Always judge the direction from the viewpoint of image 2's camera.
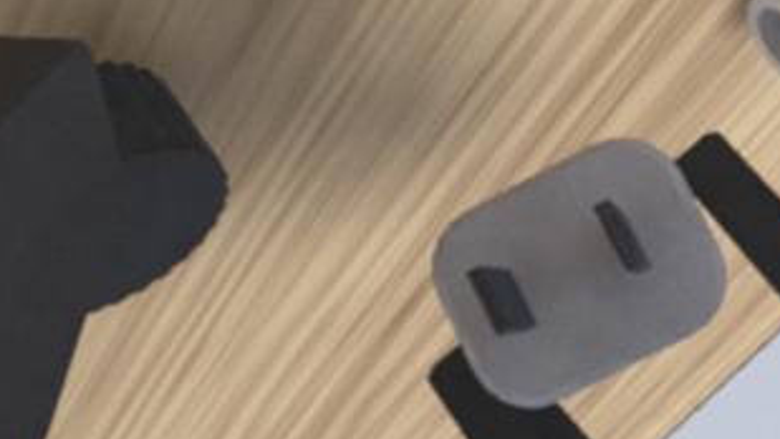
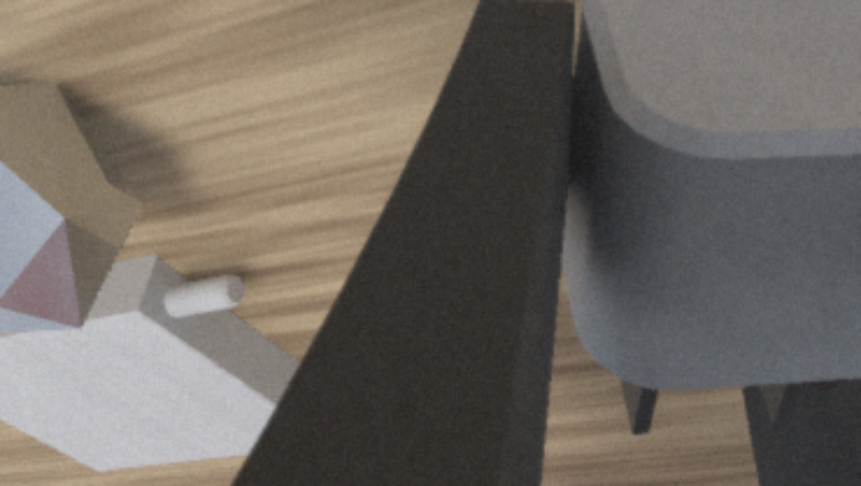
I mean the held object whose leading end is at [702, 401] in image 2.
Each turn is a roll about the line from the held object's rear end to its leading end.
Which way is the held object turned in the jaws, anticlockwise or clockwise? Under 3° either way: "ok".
anticlockwise
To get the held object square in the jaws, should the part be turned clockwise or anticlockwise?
clockwise
